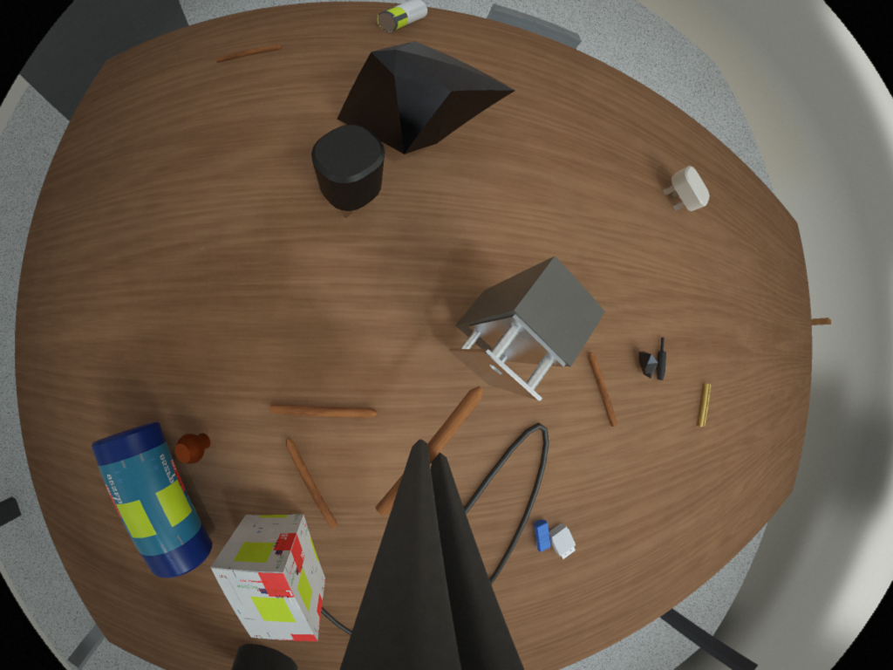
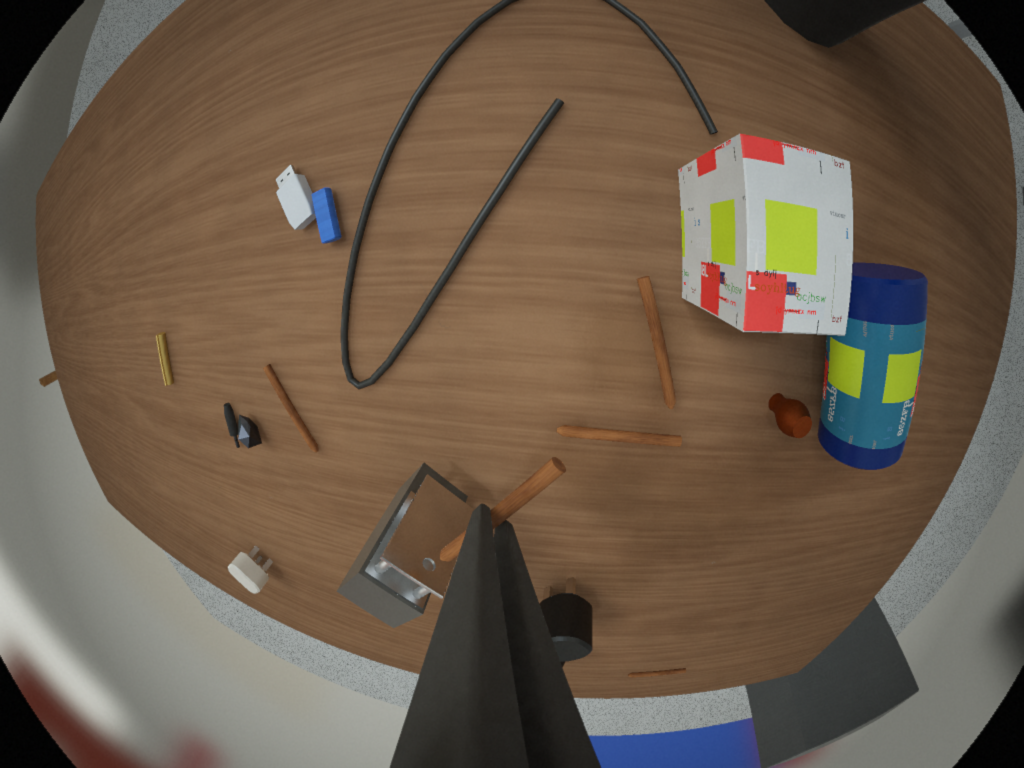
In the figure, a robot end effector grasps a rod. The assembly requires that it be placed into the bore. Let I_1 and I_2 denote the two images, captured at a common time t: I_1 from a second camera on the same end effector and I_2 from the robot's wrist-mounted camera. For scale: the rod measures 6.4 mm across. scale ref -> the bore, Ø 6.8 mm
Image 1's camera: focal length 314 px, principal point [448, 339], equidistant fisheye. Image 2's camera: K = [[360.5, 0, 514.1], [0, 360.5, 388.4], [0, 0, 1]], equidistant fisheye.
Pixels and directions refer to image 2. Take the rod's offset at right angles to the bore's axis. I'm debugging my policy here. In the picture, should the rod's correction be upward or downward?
Upward
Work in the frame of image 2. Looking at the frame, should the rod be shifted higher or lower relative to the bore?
Higher
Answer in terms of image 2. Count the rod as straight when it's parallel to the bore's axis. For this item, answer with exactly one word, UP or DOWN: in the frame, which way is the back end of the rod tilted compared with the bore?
UP
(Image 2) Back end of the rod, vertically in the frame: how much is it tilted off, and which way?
2°, up
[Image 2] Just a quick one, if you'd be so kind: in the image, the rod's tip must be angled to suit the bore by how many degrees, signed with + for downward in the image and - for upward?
-2°
